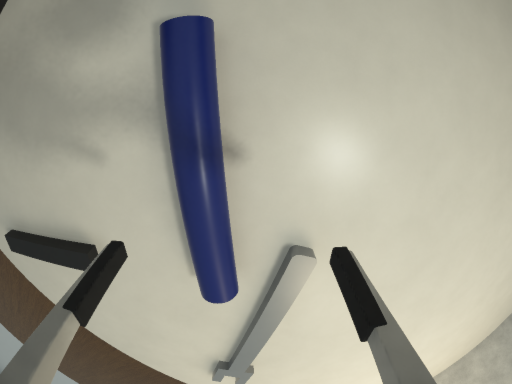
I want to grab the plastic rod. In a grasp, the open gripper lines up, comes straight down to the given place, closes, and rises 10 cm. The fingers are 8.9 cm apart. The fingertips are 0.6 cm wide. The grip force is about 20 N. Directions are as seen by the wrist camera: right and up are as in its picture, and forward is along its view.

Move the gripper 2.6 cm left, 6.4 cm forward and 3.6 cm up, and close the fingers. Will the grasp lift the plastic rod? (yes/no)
yes

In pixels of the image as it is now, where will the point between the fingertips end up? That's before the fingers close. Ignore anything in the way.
[198, 177]

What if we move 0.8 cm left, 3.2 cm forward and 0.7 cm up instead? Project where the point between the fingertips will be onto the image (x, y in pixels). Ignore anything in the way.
[217, 228]

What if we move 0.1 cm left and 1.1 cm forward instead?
[225, 249]

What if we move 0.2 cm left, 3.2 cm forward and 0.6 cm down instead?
[228, 251]

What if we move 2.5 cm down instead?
[226, 310]
